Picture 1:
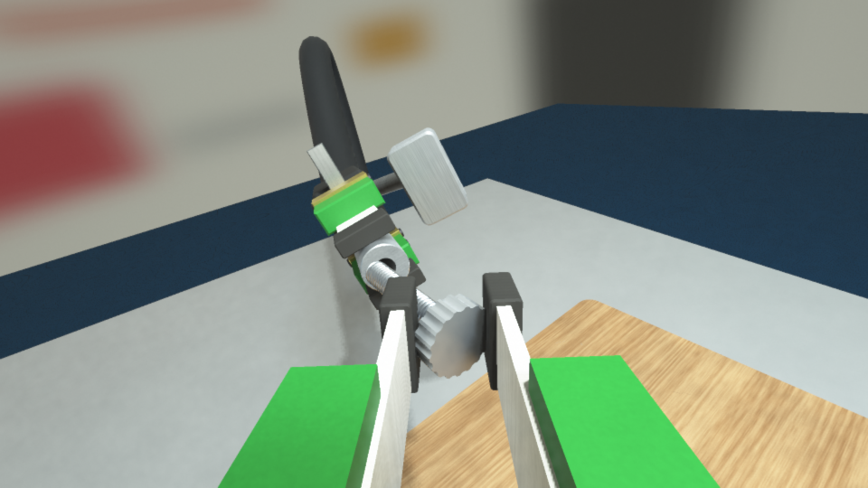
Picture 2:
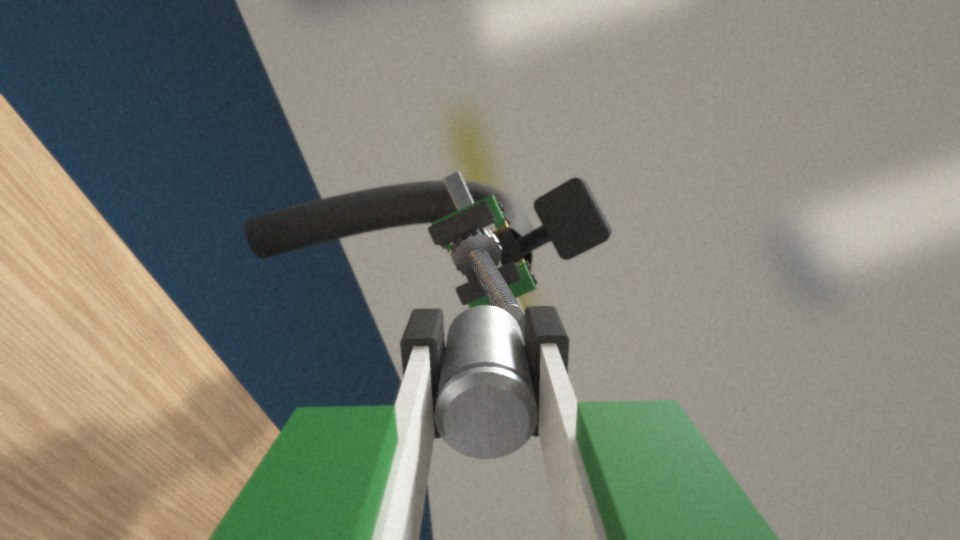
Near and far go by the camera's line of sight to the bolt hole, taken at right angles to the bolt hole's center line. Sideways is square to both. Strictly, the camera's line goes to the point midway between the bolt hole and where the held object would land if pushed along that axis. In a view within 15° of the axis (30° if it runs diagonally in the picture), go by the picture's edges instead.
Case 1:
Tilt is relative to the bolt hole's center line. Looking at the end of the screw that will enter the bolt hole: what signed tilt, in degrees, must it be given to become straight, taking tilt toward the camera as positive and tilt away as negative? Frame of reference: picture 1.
-14°

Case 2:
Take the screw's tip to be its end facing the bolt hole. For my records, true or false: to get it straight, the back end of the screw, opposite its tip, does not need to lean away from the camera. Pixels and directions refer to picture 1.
True

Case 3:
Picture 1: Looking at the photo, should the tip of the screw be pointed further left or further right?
It should be pointed further right.

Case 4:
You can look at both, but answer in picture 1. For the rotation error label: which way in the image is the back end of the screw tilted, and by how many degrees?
Right, 15°

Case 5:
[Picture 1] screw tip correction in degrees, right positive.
15

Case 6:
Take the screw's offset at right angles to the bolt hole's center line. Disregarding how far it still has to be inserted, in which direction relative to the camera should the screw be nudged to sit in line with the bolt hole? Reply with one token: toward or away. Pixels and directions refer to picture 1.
away

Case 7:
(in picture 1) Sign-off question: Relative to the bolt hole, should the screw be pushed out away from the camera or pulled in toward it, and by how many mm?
Out away from the camera, 7.9 mm

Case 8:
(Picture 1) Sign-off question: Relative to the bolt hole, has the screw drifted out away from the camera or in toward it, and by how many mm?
In toward the camera, 7.9 mm

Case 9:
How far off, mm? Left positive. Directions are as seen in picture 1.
3.7 mm

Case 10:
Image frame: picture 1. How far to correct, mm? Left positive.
-3.7 mm

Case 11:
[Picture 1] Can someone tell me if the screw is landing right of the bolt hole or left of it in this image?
It's landing left of it.
